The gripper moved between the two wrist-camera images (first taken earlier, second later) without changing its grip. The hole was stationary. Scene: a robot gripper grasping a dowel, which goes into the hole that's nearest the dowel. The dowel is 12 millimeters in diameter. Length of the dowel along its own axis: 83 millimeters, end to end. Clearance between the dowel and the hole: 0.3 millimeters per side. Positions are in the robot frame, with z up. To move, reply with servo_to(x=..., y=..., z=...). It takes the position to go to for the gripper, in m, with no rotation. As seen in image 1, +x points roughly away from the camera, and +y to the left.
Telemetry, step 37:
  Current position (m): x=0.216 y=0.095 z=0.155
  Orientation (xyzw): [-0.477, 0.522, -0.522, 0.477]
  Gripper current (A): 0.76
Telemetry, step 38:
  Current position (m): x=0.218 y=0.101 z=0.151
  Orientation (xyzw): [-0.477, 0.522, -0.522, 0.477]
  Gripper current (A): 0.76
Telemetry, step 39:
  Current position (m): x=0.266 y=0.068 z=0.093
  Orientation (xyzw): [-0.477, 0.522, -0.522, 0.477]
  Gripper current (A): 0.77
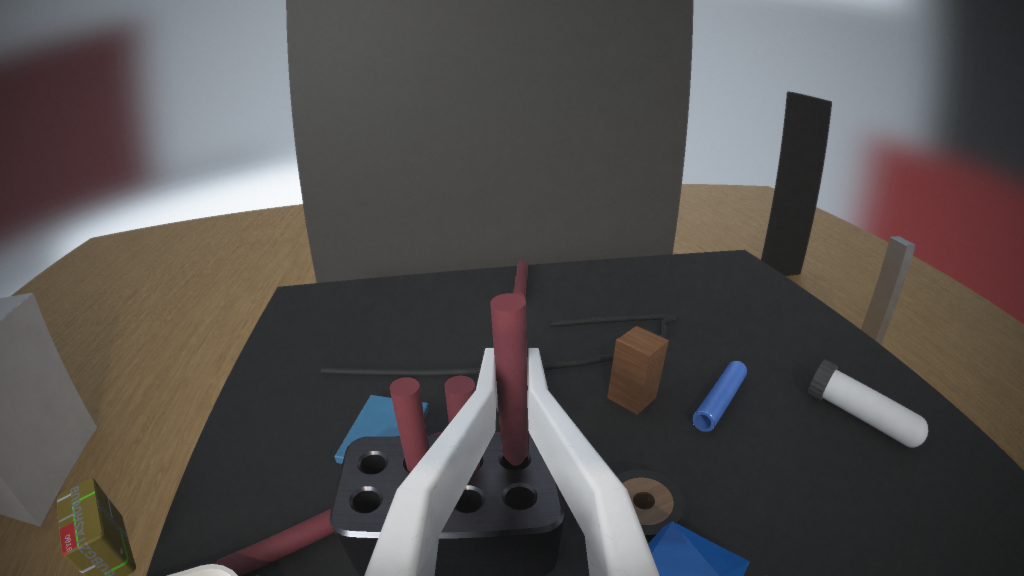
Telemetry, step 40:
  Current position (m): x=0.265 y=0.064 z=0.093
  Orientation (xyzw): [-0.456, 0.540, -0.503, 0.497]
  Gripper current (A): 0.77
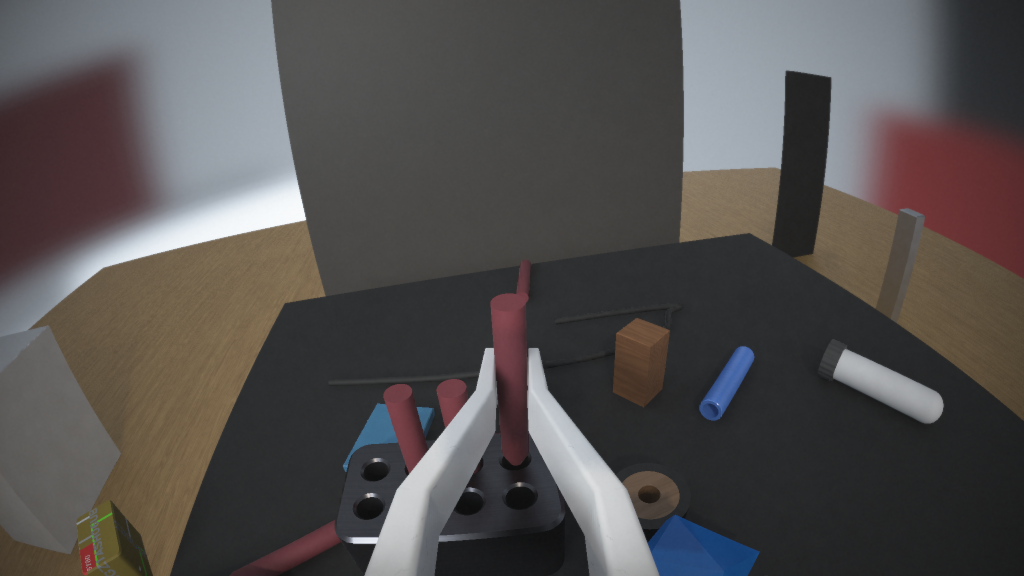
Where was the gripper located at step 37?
x=0.216 y=0.095 z=0.155

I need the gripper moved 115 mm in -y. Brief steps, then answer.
Now at x=0.265 y=0.064 z=0.093
Move by x=0.000 y=-0.115 z=0.000
x: 0.265 + 0.000 = 0.265
y: 0.064 - 0.115 = -0.051
z: 0.093 + 0.000 = 0.093
So: servo_to(x=0.265, y=-0.051, z=0.093)

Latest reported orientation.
[-0.456, 0.540, -0.503, 0.497]
